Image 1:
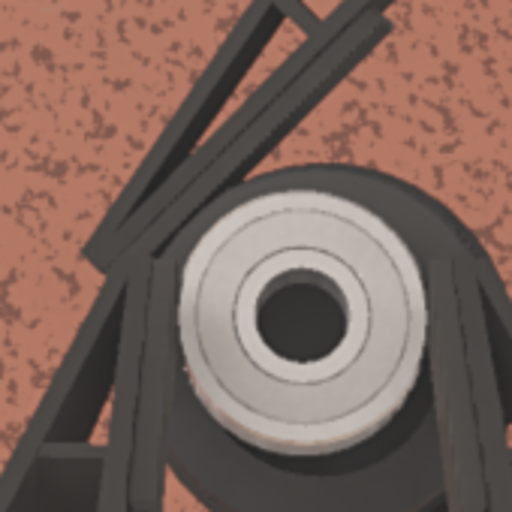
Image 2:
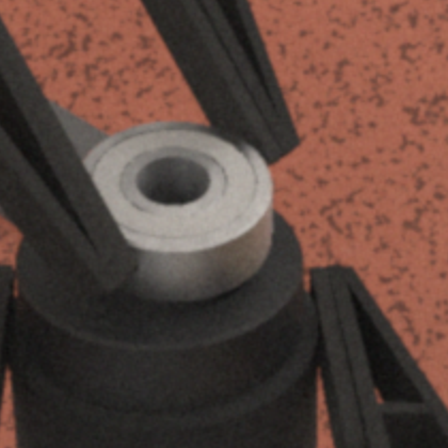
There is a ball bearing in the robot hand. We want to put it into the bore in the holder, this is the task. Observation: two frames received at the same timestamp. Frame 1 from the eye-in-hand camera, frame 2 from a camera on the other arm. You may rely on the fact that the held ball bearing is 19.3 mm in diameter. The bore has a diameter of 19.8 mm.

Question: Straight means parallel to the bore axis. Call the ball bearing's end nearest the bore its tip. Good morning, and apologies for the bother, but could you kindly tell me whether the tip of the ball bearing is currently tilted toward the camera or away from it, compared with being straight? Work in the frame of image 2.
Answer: Away
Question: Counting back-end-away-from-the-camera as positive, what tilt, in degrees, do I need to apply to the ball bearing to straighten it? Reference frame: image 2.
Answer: 7 degrees
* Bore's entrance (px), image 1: (318, 347)
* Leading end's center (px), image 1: (301, 329)
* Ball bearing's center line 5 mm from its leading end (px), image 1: (302, 318)
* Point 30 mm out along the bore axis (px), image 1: (290, 318)
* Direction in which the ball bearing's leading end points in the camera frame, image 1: [0.06, 0.35, 0.93]
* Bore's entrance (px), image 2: (157, 252)
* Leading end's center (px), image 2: (174, 231)
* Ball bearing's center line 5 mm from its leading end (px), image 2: (173, 193)
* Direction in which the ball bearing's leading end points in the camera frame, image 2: [0.06, 0.85, 0.53]
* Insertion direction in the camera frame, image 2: [0.07, 0.91, 0.42]
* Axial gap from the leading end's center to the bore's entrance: 3 mm
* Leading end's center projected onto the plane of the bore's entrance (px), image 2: (174, 252)
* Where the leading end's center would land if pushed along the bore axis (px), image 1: (303, 331)
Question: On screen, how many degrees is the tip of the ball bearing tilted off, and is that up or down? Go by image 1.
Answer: 5°, down
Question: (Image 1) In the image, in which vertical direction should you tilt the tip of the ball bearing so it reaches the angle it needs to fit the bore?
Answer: Up
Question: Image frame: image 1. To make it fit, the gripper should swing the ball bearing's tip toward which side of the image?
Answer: Right
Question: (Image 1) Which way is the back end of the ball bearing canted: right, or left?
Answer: It's canted right.
